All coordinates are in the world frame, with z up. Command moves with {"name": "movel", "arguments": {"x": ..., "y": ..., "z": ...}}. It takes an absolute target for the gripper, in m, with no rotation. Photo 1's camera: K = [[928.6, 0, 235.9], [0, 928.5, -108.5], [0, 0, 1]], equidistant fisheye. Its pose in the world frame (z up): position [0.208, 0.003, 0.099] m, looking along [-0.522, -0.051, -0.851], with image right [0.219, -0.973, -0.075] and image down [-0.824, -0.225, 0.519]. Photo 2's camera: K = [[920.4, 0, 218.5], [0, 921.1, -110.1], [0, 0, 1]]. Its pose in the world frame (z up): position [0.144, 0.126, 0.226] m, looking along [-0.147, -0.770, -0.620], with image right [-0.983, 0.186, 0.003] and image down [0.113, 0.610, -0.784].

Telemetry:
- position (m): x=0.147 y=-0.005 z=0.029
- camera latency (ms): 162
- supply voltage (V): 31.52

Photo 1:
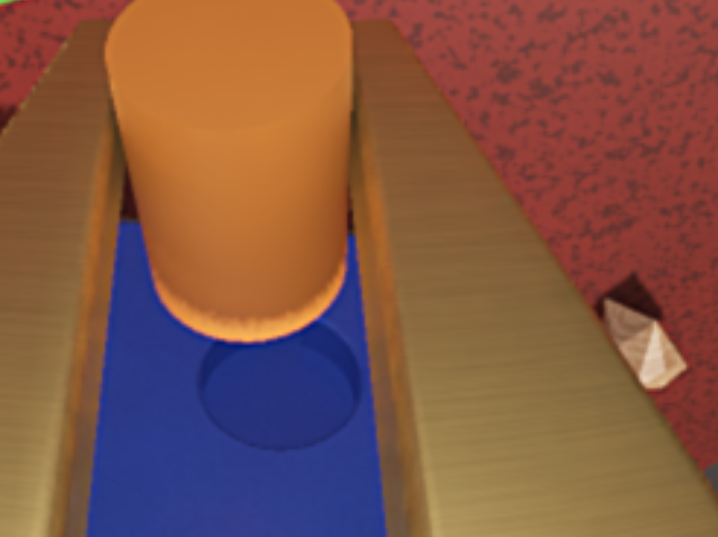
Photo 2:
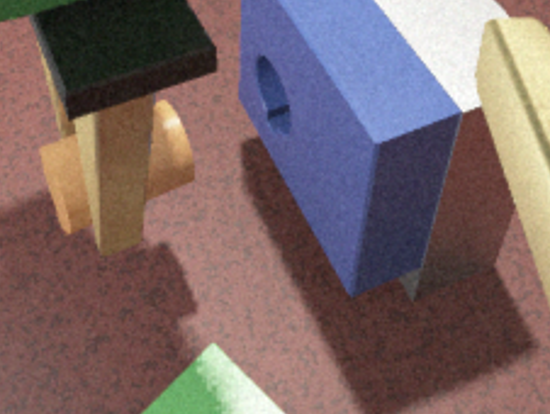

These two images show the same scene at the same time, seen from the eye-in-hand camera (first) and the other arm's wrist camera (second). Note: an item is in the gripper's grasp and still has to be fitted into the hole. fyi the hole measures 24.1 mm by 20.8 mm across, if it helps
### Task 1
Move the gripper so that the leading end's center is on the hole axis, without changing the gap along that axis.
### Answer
{"name": "movel", "arguments": {"x": 0.148, "y": -0.009, "z": 0.028}}
